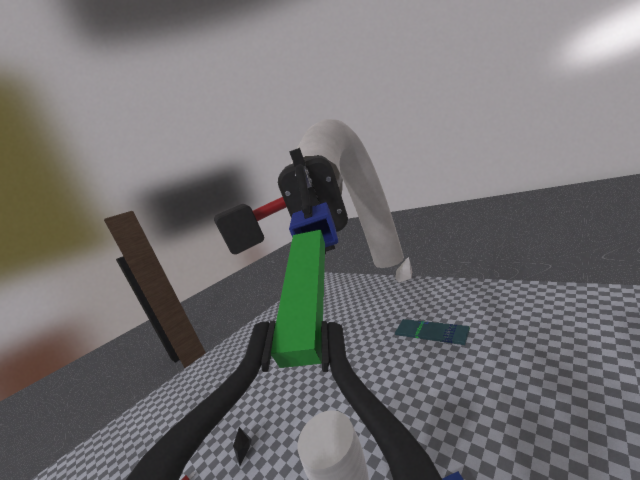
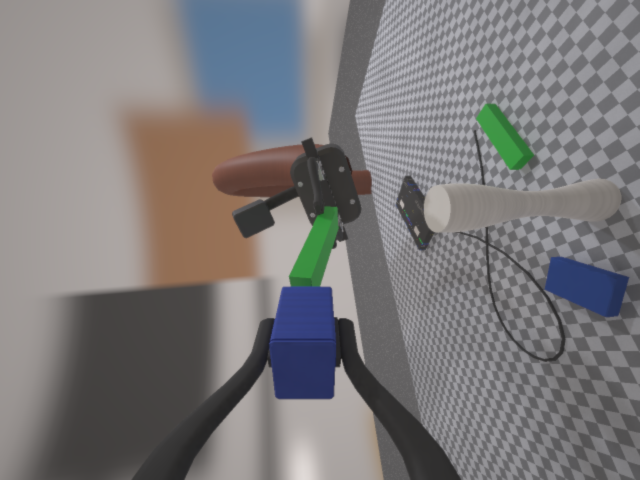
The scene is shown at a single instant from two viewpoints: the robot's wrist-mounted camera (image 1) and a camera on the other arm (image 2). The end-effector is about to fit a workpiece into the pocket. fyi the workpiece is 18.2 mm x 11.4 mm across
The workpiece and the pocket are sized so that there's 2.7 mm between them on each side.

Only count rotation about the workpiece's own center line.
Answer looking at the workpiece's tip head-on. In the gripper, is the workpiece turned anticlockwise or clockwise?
Clockwise

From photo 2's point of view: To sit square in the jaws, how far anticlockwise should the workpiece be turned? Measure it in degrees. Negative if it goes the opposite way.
16.5

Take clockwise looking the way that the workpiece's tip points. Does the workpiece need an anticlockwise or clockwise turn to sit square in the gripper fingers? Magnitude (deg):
Clockwise, 16.5 deg

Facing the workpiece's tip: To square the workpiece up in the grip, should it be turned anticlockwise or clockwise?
Anticlockwise
